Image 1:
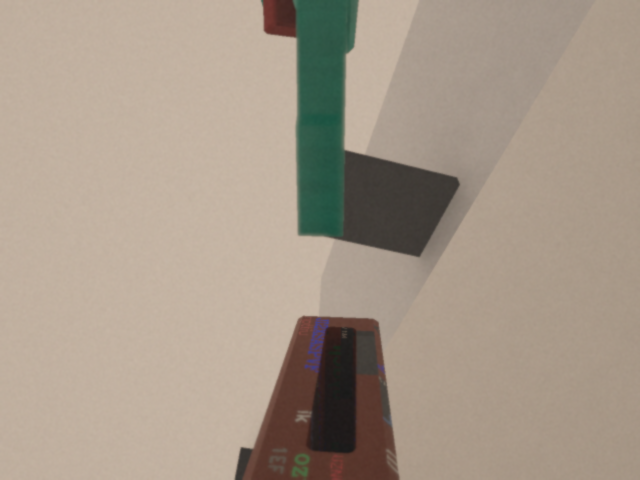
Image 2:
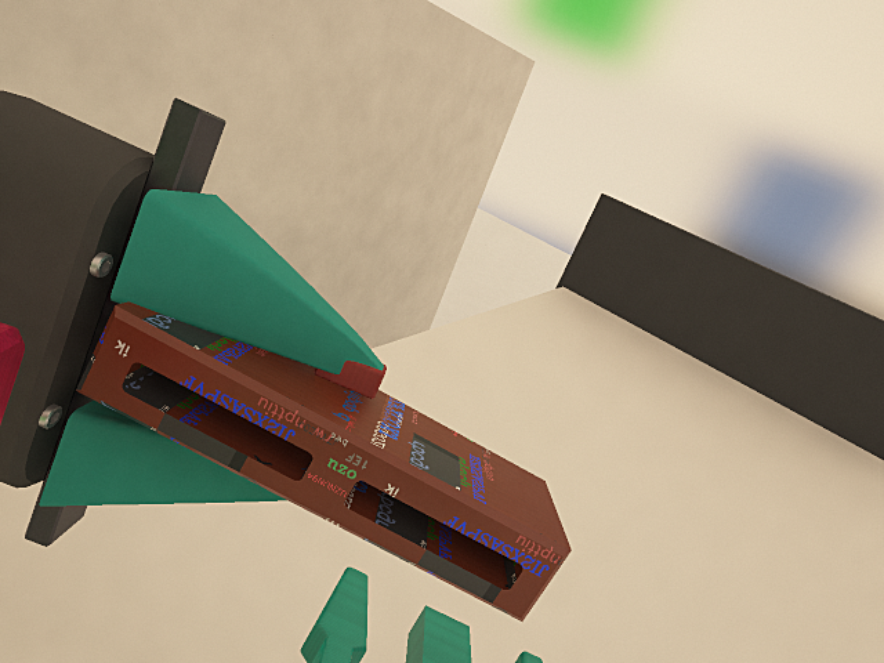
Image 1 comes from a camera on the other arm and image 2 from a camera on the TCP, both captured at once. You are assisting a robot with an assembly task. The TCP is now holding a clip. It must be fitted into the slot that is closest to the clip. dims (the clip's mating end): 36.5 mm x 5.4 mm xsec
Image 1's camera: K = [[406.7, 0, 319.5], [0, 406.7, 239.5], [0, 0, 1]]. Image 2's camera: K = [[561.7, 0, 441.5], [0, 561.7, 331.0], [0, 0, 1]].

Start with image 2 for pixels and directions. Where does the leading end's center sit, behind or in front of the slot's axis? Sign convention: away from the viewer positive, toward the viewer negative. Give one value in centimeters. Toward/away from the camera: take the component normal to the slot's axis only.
-0.18
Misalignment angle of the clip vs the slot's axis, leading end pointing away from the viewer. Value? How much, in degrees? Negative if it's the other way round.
0.0
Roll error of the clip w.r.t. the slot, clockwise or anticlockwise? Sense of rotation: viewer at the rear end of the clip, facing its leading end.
Anticlockwise
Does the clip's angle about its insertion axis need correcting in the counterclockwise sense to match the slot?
No.
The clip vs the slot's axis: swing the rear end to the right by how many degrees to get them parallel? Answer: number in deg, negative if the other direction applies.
0.0
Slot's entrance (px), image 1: (337, 373)
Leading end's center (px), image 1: (326, 215)
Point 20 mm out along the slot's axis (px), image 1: (338, 260)
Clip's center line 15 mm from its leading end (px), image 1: (326, 115)
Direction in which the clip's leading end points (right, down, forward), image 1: [-0.01, 0.98, 0.21]
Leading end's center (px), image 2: (438, 627)
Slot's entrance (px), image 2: (434, 536)
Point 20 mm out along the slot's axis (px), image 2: (432, 605)
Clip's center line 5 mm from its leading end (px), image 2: (438, 653)
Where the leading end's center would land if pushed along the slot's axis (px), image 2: (440, 528)
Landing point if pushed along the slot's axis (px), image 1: (324, 372)
